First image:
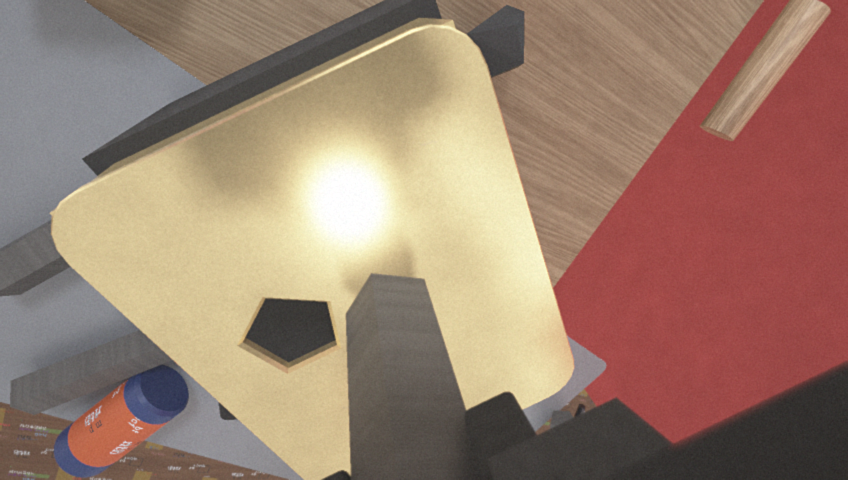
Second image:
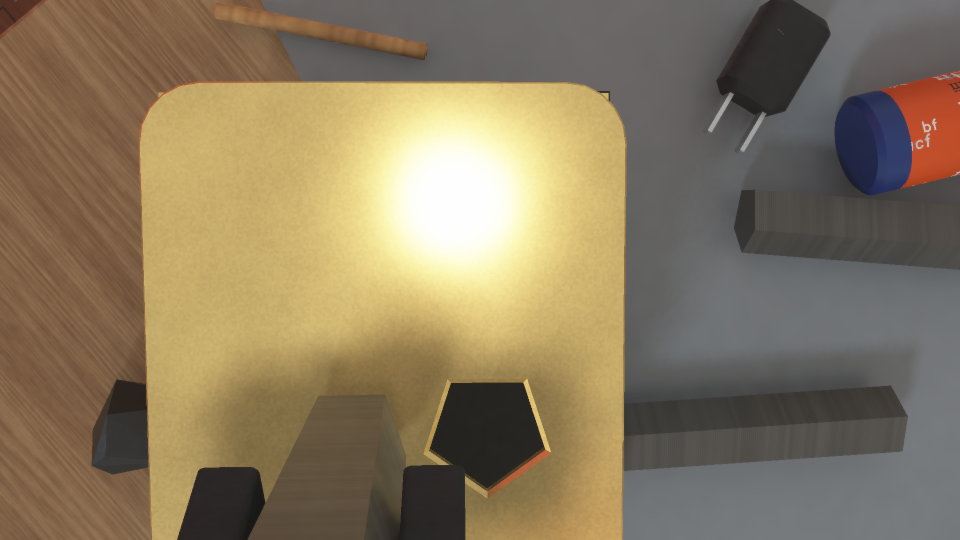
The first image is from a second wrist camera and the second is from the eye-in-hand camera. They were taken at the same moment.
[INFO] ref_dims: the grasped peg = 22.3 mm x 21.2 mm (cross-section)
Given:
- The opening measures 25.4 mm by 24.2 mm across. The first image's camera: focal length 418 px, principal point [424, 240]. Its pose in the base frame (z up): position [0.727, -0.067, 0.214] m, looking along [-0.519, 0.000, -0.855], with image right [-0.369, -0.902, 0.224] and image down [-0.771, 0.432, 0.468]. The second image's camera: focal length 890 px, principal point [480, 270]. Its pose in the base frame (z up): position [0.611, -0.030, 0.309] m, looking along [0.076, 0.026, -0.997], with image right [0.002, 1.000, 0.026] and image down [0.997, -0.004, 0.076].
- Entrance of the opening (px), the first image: [292, 334]
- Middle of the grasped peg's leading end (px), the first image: [390, 305]
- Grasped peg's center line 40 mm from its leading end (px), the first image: [415, 444]
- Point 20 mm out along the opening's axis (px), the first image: [288, 391]
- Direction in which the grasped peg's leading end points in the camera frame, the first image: [-0.18, -0.49, 0.85]
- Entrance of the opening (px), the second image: [487, 432]
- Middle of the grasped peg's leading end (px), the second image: [352, 439]
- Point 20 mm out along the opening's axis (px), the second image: [490, 459]
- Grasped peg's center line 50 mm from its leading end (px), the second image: [330, 527]
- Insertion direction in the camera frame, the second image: [-0.03, -0.08, 1.00]
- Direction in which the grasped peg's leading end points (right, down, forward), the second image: [-0.07, -0.08, 0.99]
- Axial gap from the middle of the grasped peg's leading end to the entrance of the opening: 6.7 mm
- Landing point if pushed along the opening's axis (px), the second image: [356, 431]
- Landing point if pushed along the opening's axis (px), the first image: [386, 291]
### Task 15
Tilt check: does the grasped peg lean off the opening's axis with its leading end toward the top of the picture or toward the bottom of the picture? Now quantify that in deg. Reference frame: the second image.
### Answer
0°
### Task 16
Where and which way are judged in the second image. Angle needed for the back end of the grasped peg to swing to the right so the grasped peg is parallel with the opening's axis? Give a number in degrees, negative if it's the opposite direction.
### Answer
-3
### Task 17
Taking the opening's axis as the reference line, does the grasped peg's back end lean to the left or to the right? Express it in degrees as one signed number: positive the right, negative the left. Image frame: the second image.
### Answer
3
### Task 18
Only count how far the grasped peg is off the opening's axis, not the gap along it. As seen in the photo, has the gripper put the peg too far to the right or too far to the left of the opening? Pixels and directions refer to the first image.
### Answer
It has put it too far to the right.
